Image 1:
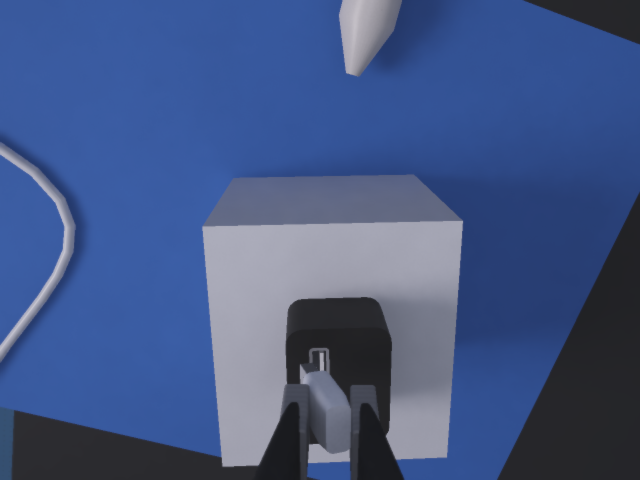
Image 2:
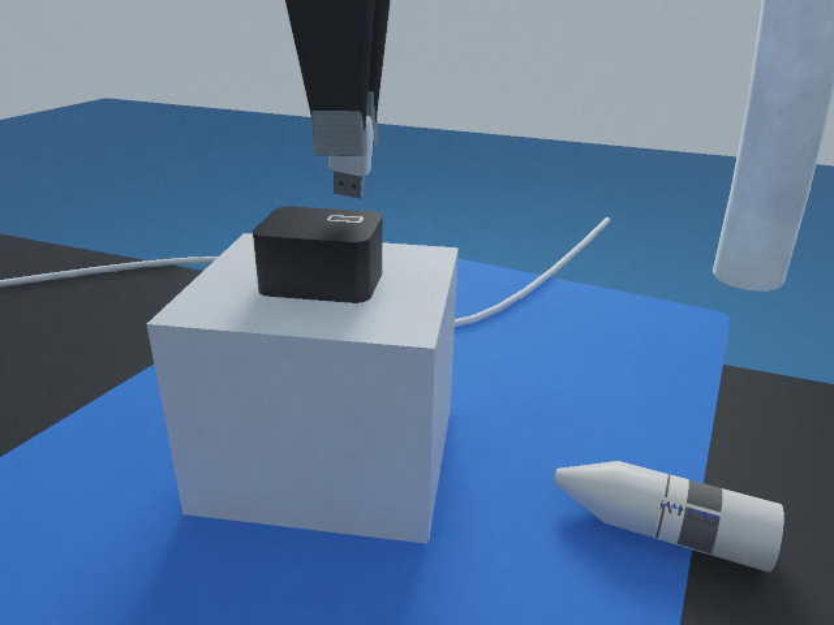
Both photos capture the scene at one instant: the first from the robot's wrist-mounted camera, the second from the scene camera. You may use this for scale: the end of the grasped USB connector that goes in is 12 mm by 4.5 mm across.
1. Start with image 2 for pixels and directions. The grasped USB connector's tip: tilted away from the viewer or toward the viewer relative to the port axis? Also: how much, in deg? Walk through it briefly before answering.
Tip at [348, 193]
10 mm back along its center line: [349, 173]
If it were straight, that would be at [347, 170]
The difference has a component of 1.8 px toward the viewer
At about 0.66 px/mm, that's 1.8 / 0.66 = 2.7 mm
Its tail end leans asin(2.7 / 10) = 16° that way, so its tip points away from the viewer
=> Away, 16 degrees

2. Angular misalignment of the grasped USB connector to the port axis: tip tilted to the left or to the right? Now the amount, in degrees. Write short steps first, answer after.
Tip at [348, 193]
10 mm back along its center line: [349, 173]
If it were straight, that would be at [347, 170]
The difference has a component of 1.8 px to the right
At about 2.47 px/mm, that's 1.8 / 2.47 = 0.7 mm
Its tail end leans asin(0.7 / 10) = 4° that way, so its tip points to the left
=> Left, 4 degrees

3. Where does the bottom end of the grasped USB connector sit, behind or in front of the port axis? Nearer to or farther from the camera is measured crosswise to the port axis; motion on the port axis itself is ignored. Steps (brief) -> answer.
Image 2: tip at [348, 193], port at [345, 218]
Image 1: tip at [306, 380], port at [319, 366]
Let g be the gap along the axis, d the offset away from image 2's camera, and s the offset to the right in image 2
s ≈ 1.5 mm
In image 2 it looks 10.3 mm out along the axis: 0.95 g + 0.33 d = 10.3
In image 1 it looks -4.5 mm across the axis (right is positive): -0.98 d - 0.21 s = -4.5
Solving: g = 9.4 mm, d = 4.3 mm
=> Behind
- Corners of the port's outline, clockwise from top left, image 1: [312, 350], [326, 350], [326, 381], [312, 381]
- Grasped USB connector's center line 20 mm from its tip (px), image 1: [323, 406]
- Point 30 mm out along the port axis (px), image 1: [322, 418]
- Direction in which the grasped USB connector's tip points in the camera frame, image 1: [-0.30, -0.15, 0.94]
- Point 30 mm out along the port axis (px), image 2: [343, 146]
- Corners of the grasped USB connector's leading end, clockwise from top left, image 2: [335, 188], [363, 193], [361, 199], [332, 193]
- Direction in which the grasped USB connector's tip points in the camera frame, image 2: [-0.12, 0.73, 0.68]
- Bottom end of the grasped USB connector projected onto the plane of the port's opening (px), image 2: [349, 215]
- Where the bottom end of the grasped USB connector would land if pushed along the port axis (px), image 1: [306, 365]

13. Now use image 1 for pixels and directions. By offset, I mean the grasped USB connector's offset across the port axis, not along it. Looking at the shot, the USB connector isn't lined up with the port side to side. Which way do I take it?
Right

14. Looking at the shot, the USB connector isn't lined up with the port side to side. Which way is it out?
Left
